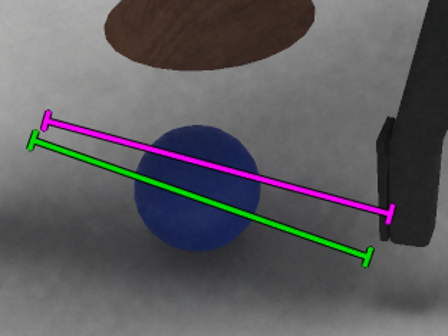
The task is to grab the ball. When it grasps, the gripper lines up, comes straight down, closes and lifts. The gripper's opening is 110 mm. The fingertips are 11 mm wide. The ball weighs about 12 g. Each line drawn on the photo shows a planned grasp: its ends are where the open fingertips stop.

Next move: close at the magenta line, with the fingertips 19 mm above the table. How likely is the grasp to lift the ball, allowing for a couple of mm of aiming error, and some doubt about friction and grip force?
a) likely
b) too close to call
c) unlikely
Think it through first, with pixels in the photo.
Open fingertips: (46, 120) and (390, 214)
Way in: clear.
The fingers overlap it by 14 mm from their tips.
Width at the pads: 32 mm
Once gripped, the pads press on it about 20° from head-on.
Weight: about 12 g
Center of mass: (197, 188), 8 mm horizontally from the middle of where it's gripped
The pads can hold that.
Answer: a
